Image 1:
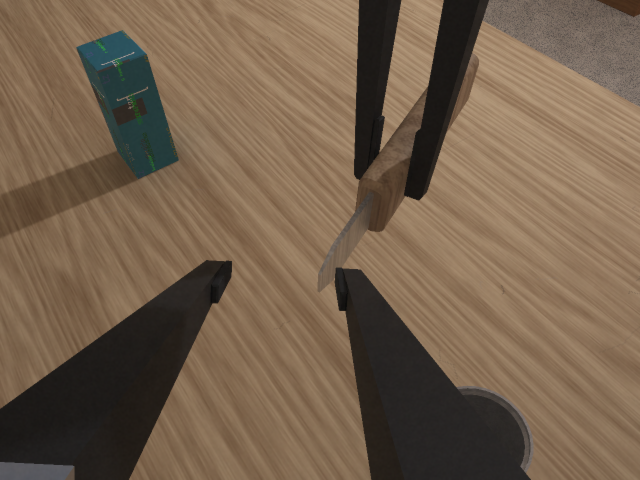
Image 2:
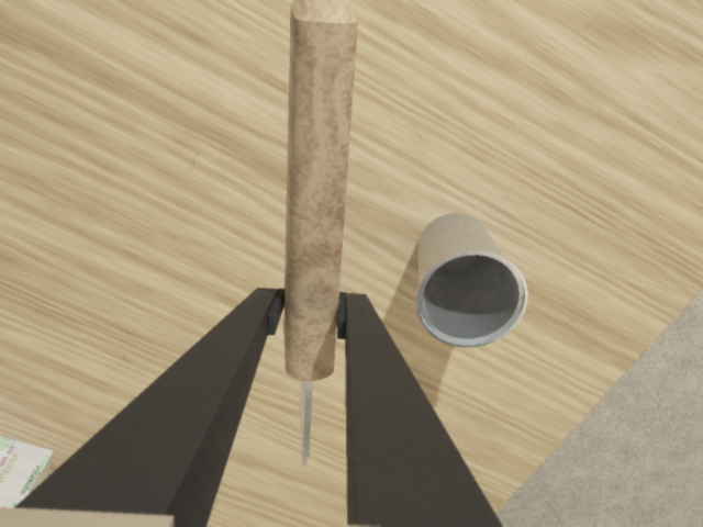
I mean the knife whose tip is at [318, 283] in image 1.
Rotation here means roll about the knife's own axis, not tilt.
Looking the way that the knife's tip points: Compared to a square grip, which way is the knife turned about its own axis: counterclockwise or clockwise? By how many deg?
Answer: counterclockwise, 7°
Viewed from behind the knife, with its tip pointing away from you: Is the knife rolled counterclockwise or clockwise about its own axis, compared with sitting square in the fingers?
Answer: counterclockwise
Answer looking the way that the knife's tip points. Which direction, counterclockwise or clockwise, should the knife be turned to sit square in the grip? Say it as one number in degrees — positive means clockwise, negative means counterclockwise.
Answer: 7
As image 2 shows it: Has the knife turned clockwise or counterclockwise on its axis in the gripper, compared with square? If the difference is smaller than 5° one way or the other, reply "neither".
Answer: counterclockwise
